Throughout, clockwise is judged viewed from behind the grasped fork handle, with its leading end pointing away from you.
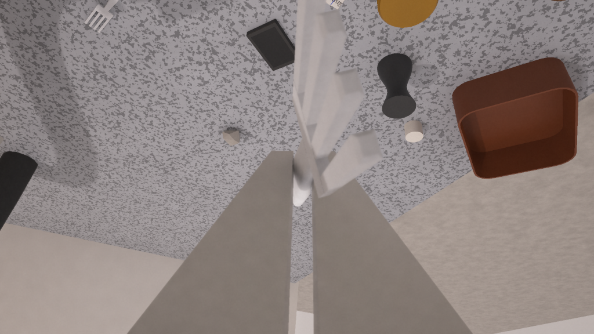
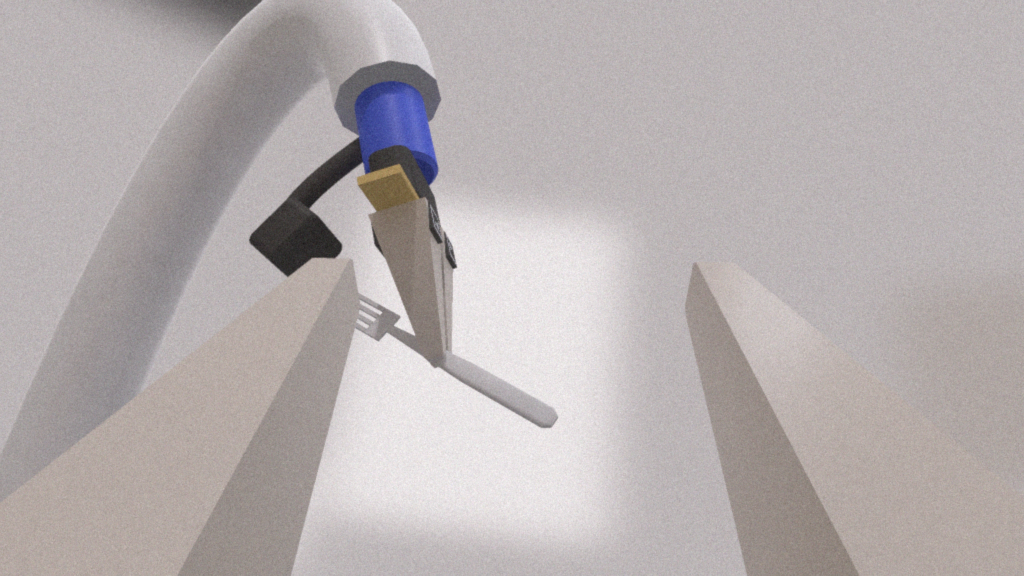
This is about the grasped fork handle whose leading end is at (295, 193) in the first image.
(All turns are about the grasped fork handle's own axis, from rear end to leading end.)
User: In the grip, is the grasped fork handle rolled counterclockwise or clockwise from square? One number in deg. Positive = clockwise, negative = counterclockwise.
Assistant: -15
